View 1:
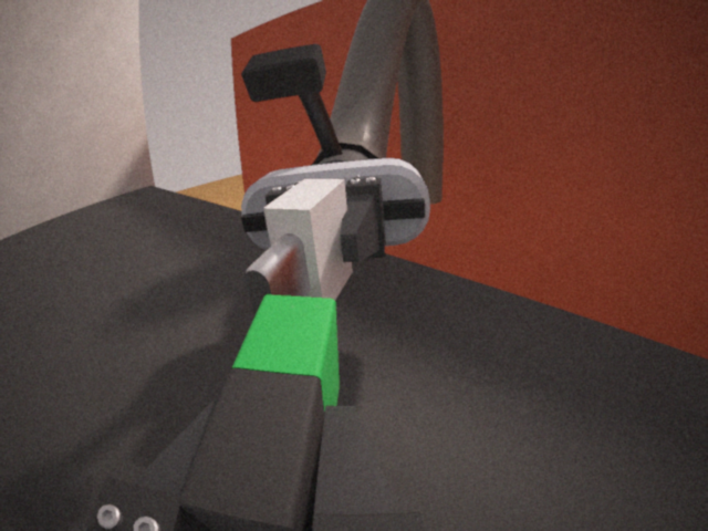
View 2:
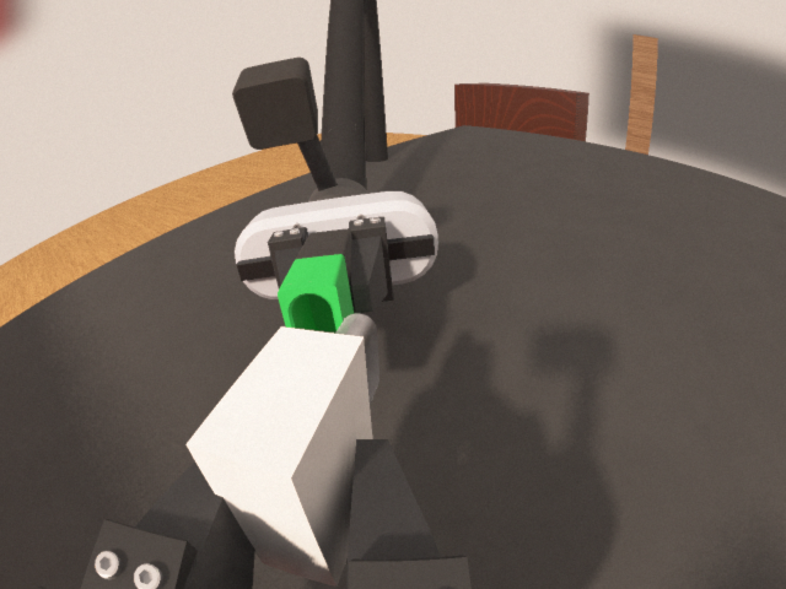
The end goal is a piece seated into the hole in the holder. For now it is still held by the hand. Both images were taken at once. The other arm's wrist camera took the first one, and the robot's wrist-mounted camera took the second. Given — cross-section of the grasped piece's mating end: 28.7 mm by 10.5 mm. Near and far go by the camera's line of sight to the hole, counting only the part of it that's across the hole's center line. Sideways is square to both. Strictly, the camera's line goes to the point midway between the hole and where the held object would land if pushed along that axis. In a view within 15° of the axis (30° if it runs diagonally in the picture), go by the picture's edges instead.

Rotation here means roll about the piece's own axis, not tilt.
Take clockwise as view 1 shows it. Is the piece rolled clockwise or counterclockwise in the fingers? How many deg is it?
2° clockwise

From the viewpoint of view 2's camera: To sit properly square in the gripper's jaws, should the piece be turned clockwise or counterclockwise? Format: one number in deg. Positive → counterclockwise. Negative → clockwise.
-2

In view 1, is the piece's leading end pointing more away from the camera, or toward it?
toward

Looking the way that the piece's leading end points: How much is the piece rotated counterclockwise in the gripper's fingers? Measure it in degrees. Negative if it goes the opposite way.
2

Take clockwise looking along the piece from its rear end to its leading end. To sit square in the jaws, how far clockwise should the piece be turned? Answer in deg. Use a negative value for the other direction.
2
